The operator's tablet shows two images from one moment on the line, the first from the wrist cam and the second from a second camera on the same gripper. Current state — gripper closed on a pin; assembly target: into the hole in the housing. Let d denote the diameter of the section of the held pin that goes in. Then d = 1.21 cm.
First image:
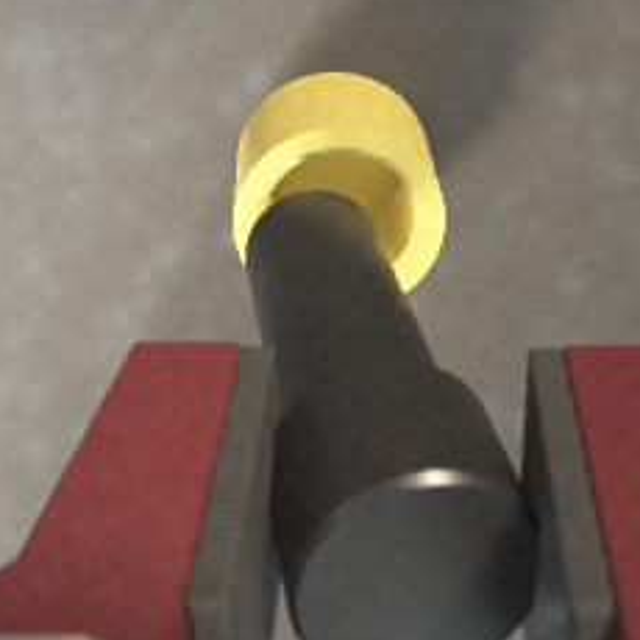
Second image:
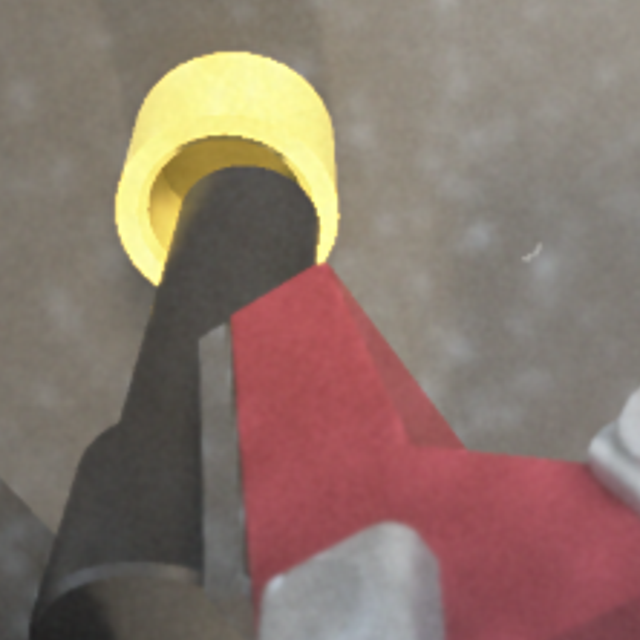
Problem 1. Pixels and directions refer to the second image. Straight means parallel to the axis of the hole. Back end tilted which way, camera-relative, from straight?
Away from the camera.
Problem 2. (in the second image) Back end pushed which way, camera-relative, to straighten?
Toward the camera.
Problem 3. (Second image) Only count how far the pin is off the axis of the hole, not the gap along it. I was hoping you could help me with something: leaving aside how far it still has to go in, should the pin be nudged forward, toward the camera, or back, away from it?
back
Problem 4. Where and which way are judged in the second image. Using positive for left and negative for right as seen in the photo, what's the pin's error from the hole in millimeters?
-2 mm
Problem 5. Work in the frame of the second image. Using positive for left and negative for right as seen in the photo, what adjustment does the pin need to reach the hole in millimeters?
+2 mm
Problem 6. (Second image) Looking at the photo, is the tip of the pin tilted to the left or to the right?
To the right.
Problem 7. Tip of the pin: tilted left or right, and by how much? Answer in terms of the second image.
Right by 4°
